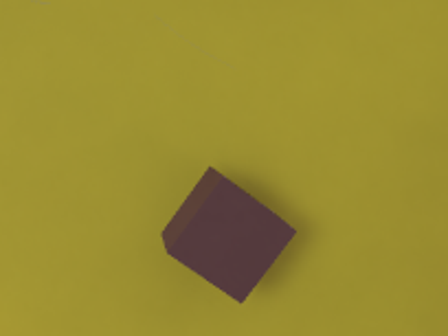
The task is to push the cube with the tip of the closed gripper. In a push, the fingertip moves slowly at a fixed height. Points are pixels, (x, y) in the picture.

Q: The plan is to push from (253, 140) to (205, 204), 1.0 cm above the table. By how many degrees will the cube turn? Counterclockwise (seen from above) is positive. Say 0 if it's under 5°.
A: 36
